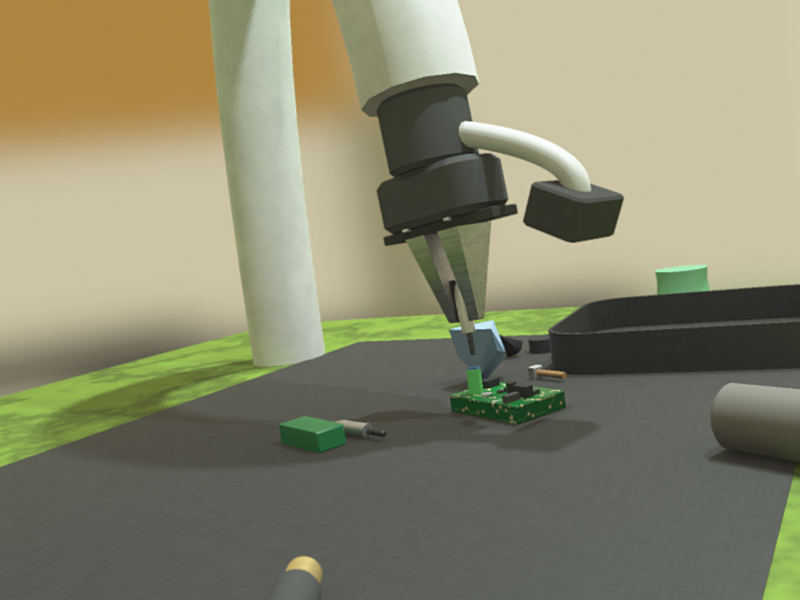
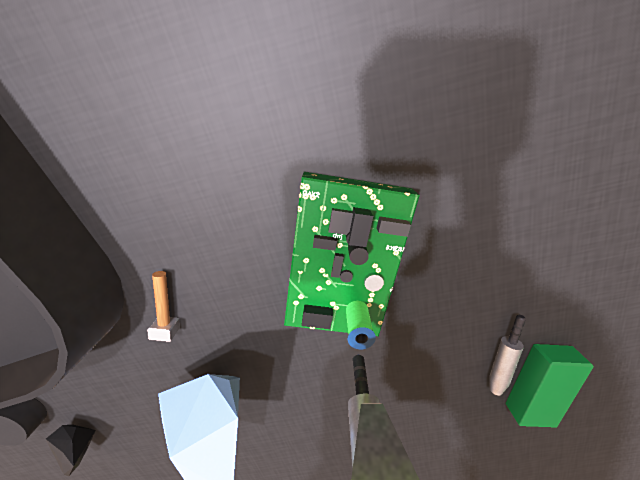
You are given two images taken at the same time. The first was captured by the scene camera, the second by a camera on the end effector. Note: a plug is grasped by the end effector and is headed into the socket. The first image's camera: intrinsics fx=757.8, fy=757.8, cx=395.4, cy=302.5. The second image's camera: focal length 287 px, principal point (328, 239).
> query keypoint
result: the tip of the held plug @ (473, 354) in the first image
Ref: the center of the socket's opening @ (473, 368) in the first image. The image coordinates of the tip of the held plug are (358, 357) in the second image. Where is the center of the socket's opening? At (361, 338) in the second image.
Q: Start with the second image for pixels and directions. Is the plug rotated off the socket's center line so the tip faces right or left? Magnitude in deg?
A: 1 degree right

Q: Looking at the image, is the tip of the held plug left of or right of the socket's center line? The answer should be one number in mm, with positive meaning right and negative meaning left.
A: -2.0

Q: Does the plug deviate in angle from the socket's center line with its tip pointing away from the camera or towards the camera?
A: towards
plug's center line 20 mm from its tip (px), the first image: (466, 322)
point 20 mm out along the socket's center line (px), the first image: (468, 335)
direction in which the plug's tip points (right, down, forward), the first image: [0.20, 0.98, 0.02]
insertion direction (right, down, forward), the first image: [0.13, 0.99, 0.10]
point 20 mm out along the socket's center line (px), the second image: (370, 393)
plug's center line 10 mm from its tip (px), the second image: (361, 388)
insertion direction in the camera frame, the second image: [-0.01, -0.40, 0.92]
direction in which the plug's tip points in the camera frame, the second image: [-0.01, -0.49, 0.87]
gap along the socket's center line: 7.8 mm
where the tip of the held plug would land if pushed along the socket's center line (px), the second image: (355, 338)
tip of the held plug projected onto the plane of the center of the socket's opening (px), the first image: (475, 367)

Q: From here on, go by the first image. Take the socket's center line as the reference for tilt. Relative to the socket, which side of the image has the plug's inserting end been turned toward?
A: Right

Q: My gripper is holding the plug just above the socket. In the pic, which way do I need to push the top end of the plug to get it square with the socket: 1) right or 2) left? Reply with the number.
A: 1
